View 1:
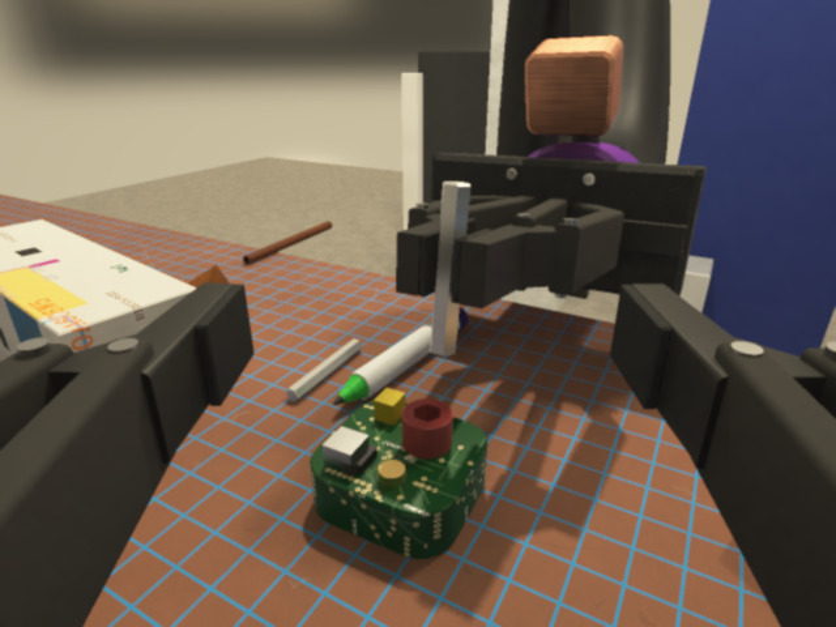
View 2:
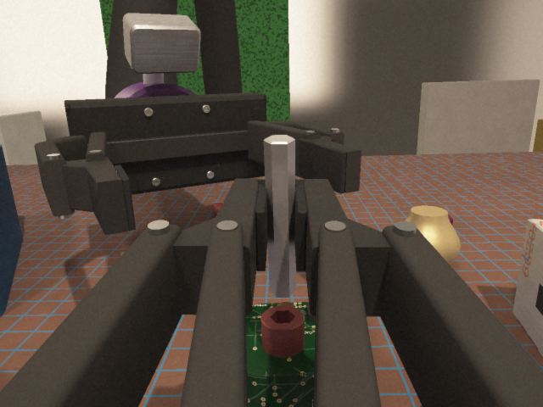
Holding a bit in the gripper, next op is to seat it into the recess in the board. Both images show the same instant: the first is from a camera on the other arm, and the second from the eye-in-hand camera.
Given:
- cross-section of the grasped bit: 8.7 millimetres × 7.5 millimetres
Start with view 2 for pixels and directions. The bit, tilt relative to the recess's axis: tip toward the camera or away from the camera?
Away
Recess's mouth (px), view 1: x=427, y=412
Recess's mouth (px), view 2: x=282, y=316
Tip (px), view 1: x=442, y=351
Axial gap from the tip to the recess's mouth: 16.3 mm

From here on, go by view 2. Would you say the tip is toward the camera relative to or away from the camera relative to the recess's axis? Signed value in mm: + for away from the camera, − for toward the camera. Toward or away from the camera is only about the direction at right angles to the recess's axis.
-10.5

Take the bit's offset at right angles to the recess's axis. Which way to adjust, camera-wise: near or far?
Far.
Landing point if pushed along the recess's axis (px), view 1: x=441, y=395
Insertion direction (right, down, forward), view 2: [0.03, 0.96, 0.29]
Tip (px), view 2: x=282, y=291
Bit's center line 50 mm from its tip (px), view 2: x=279, y=144
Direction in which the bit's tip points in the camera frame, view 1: [-0.07, 0.95, 0.31]
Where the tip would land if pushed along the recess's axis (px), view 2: x=283, y=334
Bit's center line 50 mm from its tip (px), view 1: x=456, y=188
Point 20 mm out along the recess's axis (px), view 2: x=281, y=266
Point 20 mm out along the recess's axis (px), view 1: x=427, y=356
